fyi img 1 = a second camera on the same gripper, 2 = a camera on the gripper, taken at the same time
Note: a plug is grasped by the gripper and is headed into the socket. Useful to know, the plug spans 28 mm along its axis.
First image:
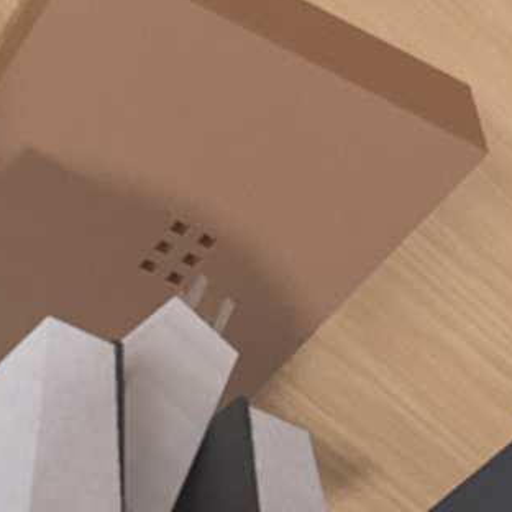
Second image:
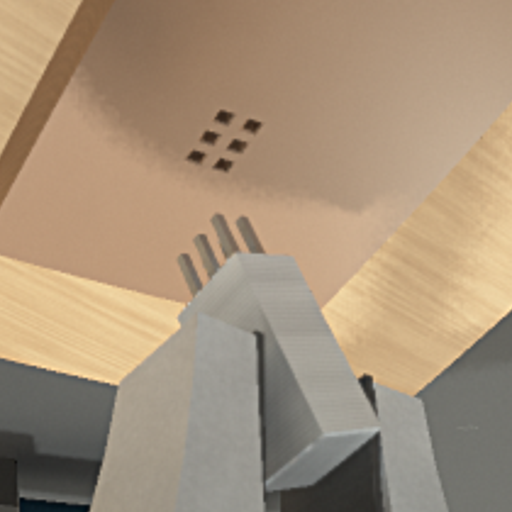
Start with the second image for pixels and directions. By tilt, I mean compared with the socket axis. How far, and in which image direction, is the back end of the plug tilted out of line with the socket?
17° to the right
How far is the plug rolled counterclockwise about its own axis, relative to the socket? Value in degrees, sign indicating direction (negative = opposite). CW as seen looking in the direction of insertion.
-7
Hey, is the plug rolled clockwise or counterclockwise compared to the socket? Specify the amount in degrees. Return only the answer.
clockwise, 7 degrees
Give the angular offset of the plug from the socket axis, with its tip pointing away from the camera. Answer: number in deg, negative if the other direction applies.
-7
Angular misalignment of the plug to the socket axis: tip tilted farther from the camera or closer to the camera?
closer
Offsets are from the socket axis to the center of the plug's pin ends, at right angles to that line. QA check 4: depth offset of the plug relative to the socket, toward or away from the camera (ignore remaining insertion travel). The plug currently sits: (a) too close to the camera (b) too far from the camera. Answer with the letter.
b
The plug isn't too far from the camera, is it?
Yes, it is.
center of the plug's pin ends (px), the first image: (194, 307)
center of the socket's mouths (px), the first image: (177, 255)
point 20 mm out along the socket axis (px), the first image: (168, 407)
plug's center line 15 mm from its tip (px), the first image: (141, 413)
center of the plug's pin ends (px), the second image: (211, 238)
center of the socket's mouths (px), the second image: (223, 142)
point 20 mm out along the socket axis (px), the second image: (236, 284)
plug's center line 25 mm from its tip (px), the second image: (304, 434)
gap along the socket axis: 11 mm
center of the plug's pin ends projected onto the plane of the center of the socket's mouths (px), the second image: (206, 166)
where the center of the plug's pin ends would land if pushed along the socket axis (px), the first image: (197, 231)
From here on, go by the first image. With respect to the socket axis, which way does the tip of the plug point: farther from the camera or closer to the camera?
farther
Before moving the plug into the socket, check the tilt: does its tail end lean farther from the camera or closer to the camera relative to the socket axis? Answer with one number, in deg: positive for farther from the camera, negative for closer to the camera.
-6
